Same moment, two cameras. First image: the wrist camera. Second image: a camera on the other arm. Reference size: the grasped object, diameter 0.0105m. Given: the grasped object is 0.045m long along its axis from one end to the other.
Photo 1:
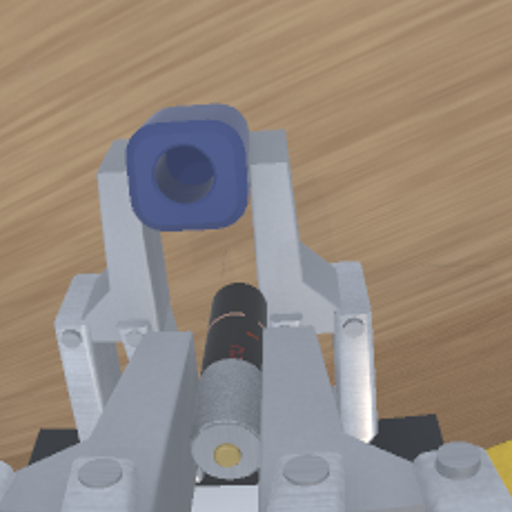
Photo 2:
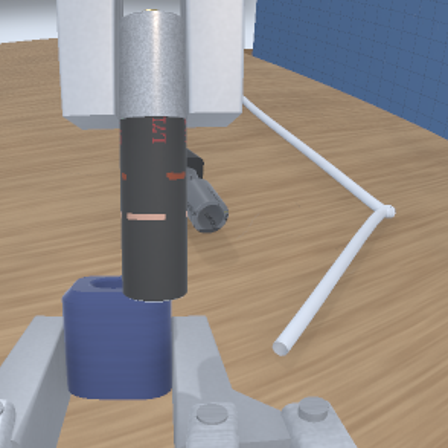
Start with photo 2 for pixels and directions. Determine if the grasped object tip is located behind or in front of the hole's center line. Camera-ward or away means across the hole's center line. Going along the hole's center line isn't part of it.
in front
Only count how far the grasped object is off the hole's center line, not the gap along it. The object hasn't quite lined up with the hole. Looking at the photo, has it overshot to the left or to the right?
It has overshot to the right.
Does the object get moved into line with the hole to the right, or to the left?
left
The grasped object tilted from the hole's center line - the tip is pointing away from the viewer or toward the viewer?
away
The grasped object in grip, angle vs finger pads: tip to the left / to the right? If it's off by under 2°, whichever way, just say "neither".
neither
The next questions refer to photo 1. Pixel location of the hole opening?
(183, 175)
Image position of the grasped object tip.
(239, 306)
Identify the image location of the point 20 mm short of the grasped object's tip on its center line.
(235, 361)
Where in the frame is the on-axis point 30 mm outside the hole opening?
(157, 226)
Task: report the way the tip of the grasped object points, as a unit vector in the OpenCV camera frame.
[-0.01, -0.25, 0.97]
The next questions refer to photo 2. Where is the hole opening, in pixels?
(116, 282)
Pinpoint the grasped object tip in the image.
(155, 293)
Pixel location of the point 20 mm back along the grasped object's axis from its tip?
(153, 168)
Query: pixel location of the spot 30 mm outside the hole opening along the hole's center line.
(113, 141)
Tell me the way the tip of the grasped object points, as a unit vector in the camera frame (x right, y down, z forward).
[0.01, 1.00, 0.06]
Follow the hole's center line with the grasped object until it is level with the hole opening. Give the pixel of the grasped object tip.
(155, 313)
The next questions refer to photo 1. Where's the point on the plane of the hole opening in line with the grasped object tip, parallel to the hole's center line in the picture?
(240, 299)
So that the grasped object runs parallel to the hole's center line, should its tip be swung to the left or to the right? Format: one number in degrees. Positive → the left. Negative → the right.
-1
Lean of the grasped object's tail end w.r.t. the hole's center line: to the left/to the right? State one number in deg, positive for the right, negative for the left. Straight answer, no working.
+1
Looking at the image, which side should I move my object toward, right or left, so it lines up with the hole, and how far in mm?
Left, 16.1 mm
